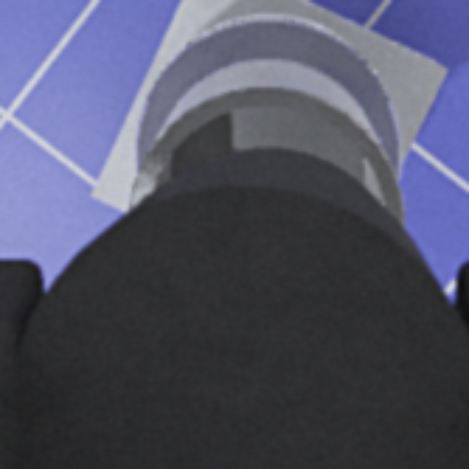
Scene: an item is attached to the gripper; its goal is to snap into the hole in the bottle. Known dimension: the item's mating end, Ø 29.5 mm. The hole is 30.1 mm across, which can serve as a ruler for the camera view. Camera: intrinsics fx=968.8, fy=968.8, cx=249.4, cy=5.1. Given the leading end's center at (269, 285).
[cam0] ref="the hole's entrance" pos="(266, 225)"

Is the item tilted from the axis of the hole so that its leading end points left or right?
Right
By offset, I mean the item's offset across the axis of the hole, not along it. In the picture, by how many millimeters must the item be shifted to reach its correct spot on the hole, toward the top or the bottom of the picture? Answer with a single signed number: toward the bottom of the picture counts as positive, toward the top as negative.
+2.9 mm
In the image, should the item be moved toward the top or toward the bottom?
Bottom
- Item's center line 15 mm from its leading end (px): (258, 347)
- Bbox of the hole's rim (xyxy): [147, 106, 386, 342]
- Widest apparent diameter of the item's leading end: 279 px
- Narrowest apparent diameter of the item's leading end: 270 px
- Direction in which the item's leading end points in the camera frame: [0.07, -0.04, 1.00]
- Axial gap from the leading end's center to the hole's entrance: 30.8 mm
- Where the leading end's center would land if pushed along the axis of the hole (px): (269, 202)
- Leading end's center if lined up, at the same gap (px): (264, 315)
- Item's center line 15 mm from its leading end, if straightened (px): (268, 350)
